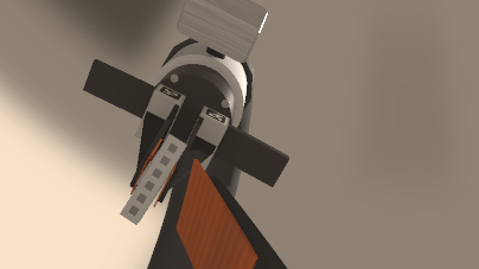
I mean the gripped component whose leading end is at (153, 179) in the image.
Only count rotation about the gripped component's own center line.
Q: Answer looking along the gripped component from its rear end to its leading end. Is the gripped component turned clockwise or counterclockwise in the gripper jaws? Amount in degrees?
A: Counterclockwise, 5 degrees
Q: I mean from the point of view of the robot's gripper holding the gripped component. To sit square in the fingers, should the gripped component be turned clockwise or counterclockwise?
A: Clockwise
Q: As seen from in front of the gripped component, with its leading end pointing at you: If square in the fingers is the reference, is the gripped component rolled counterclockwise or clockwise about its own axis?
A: Clockwise
